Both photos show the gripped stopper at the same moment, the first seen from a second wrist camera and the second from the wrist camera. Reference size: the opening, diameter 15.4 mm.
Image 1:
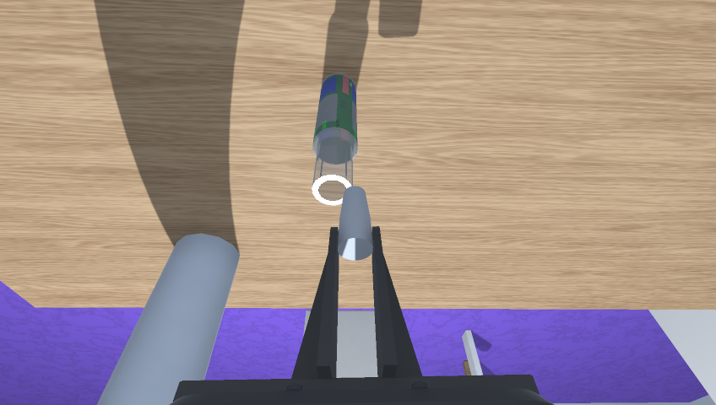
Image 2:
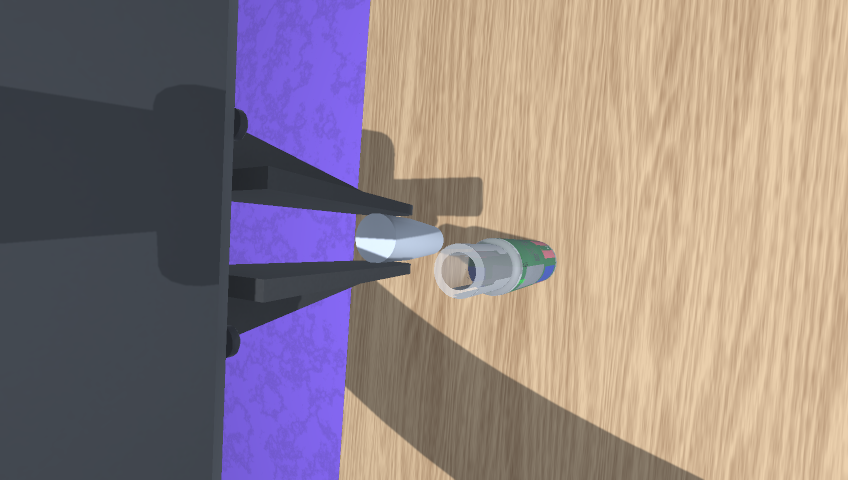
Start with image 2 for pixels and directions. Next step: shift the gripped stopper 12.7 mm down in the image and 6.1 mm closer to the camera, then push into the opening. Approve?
Yes. It's already straight, so go ahead.
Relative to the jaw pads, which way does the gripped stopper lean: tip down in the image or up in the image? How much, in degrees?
0.0°
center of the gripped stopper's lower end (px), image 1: (354, 194)
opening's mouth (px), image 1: (332, 190)
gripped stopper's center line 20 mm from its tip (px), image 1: (355, 222)
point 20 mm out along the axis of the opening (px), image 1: (330, 217)
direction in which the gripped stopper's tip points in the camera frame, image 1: [-0.02, -0.69, 0.72]
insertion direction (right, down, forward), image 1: [-0.02, -0.69, 0.72]
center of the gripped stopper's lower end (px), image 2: (430, 240)
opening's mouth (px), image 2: (458, 271)
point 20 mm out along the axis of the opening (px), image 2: (435, 274)
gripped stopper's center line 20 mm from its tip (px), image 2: (402, 239)
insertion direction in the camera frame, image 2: [0.50, 0.02, 0.87]
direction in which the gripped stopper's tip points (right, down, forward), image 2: [0.50, 0.02, 0.87]
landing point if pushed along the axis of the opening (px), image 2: (443, 240)
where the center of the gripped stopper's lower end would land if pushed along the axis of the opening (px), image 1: (354, 180)
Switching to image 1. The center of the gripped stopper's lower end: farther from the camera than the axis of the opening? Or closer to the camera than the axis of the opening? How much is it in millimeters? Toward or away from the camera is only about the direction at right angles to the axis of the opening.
7.9 mm closer
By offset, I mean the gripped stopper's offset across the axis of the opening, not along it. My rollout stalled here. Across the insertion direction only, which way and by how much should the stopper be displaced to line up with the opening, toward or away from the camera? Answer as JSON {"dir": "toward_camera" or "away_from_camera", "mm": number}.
{"dir": "away_from_camera", "mm": 7.9}
